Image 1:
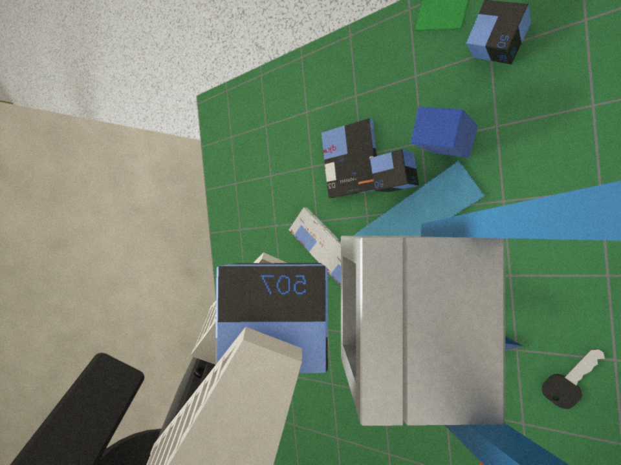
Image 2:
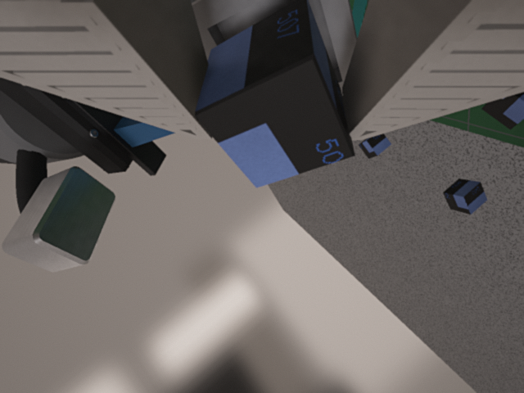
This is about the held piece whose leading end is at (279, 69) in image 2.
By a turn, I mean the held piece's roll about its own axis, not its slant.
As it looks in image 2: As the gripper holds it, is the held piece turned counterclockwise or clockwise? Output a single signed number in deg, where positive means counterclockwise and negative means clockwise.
27
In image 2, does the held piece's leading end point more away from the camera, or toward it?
Away
